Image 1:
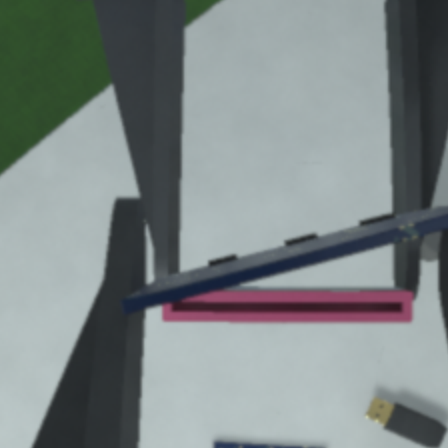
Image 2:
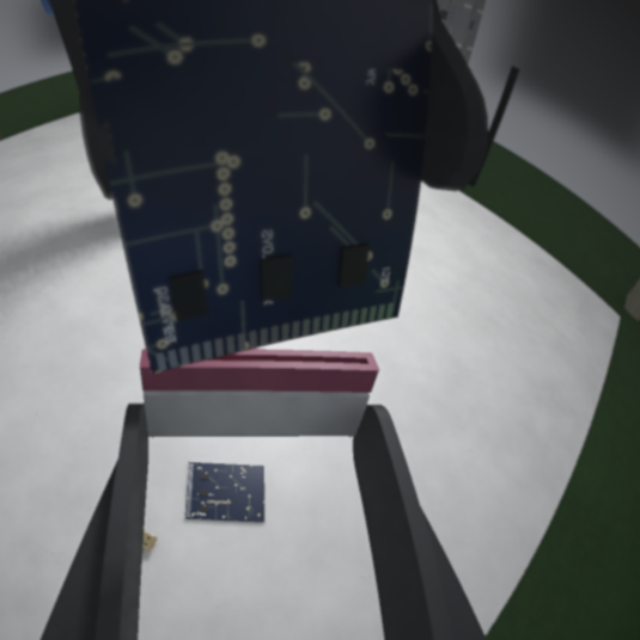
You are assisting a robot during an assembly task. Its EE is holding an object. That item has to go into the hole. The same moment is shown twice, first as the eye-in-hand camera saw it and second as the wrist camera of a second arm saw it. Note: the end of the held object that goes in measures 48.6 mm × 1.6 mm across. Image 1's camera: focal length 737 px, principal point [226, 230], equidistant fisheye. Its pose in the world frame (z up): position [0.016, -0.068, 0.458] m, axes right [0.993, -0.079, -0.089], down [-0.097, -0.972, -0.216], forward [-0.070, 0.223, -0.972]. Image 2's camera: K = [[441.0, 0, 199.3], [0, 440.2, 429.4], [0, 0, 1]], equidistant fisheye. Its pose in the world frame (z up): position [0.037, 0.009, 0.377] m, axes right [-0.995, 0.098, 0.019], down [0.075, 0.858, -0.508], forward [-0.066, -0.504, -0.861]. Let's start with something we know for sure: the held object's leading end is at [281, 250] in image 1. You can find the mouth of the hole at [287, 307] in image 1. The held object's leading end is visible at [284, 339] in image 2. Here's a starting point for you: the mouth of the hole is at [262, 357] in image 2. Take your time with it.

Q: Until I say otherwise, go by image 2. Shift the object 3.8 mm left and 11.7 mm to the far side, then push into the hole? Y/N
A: No. Tilt the object's rear end 6° right, pivoting on its leading end. Turn it 15° clockwise, as seen from its rear end. Then make that move, and push it straight in.
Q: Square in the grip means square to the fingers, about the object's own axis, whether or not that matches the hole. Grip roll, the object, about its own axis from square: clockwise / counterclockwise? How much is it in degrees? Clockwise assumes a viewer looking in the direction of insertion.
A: 15° counterclockwise
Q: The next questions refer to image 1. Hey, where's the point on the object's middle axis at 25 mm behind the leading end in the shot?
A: [297, 250]
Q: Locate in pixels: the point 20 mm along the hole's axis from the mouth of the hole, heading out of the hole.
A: [288, 316]
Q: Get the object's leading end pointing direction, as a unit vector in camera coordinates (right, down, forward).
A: [-0.03, 0.03, 1.00]
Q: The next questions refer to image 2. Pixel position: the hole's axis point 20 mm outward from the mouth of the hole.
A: [271, 277]
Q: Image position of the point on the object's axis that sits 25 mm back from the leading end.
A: [286, 206]
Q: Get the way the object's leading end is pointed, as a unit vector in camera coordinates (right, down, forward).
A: [0.10, 0.66, 0.75]
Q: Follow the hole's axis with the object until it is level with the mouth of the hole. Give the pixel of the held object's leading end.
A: [275, 396]
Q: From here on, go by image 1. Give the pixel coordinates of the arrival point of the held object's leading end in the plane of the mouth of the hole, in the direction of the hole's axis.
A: [281, 249]
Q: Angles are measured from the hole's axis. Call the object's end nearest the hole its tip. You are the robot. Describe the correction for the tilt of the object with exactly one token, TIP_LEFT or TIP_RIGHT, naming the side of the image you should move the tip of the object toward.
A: TIP_RIGHT
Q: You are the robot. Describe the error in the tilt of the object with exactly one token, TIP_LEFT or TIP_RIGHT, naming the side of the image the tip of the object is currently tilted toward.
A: TIP_LEFT
